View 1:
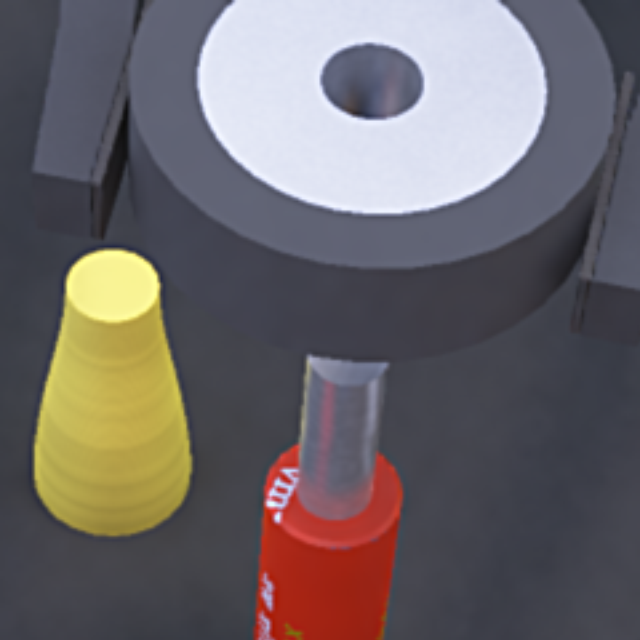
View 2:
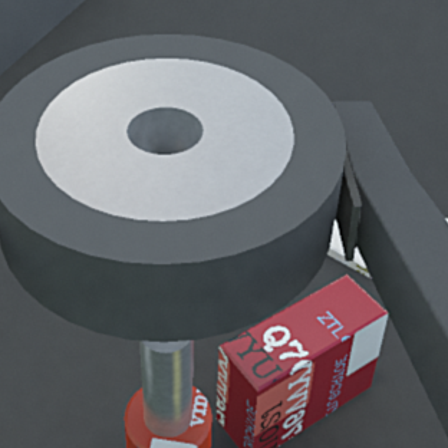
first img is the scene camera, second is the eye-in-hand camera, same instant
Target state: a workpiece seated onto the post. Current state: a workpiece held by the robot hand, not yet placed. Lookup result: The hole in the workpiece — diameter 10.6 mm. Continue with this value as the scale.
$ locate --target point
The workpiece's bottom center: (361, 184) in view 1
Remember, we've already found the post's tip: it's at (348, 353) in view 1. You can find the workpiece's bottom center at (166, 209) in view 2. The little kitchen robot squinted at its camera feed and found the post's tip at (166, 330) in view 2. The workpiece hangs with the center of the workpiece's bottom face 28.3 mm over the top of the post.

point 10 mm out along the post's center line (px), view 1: (354, 296)
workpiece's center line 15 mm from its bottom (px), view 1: (372, 82)
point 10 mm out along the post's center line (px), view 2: (165, 291)
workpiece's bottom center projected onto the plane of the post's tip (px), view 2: (168, 329)
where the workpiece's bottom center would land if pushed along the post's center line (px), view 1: (344, 354)

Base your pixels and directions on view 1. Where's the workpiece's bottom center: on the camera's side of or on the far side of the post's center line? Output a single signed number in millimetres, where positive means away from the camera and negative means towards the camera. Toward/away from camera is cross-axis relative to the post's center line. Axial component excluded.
-0.2

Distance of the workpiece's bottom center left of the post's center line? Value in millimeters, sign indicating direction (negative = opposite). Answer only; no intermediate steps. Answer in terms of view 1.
0.5
